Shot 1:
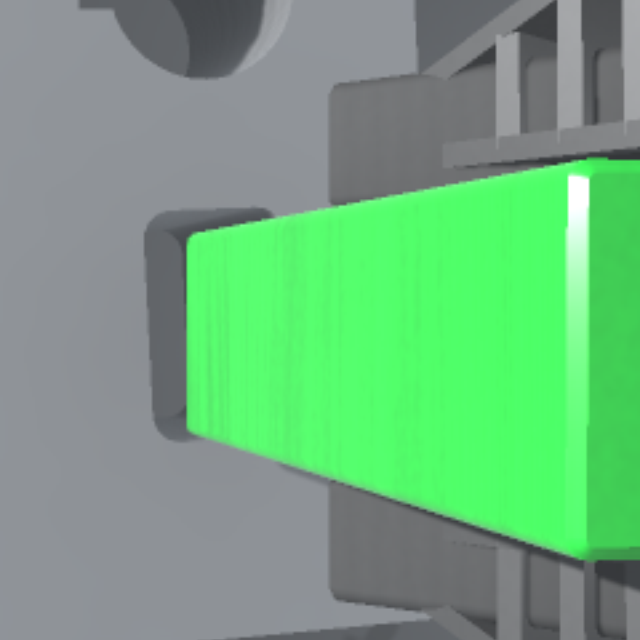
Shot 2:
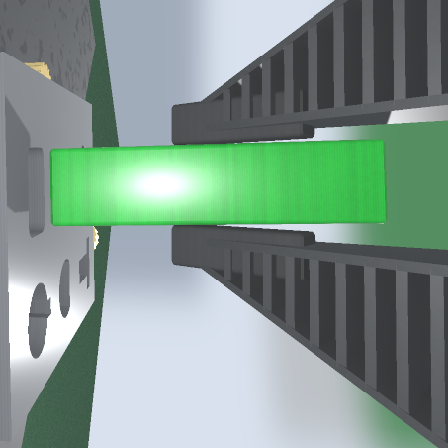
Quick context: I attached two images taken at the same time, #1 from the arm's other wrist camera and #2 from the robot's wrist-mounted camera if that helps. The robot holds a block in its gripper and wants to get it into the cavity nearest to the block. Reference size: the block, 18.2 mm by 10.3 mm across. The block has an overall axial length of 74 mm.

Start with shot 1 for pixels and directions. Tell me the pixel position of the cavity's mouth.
(219, 324)

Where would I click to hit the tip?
(240, 333)

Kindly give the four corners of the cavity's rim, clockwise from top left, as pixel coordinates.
(142, 211), (282, 206), (294, 434), (154, 444)

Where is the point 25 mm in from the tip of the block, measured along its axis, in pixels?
(330, 339)

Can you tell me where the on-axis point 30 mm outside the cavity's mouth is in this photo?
(335, 322)

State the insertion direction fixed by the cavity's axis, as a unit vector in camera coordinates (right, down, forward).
[-0.21, 0.01, 0.98]

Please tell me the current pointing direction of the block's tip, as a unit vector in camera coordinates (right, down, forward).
[-0.18, 0.00, 0.98]

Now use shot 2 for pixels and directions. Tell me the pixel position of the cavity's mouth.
(36, 191)

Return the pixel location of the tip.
(54, 187)

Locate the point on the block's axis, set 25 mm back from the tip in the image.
(158, 185)

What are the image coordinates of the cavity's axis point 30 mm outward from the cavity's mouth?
(159, 190)

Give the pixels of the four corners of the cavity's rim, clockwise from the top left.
(27, 146), (43, 147), (44, 230), (29, 239)

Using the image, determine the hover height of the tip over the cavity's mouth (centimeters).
0.47 cm

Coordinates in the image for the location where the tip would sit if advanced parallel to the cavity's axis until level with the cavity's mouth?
(35, 187)

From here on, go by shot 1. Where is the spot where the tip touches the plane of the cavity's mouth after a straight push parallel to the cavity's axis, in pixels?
(225, 333)

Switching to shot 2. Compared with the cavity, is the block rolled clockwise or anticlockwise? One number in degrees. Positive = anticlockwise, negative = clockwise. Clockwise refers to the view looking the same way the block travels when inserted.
-3

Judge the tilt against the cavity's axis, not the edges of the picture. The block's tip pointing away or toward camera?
toward

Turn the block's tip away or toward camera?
away

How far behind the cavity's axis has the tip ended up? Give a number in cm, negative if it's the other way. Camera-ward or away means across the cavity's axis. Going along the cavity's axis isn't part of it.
-0.06

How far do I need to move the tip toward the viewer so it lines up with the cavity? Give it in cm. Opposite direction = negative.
-0.06

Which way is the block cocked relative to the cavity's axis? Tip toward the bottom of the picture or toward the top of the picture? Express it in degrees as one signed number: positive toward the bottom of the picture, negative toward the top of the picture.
1

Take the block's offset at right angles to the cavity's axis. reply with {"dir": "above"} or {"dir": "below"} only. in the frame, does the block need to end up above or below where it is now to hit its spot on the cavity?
{"dir": "below"}

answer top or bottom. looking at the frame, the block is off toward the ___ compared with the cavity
top

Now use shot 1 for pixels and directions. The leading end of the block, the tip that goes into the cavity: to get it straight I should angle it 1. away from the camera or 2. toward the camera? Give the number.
2
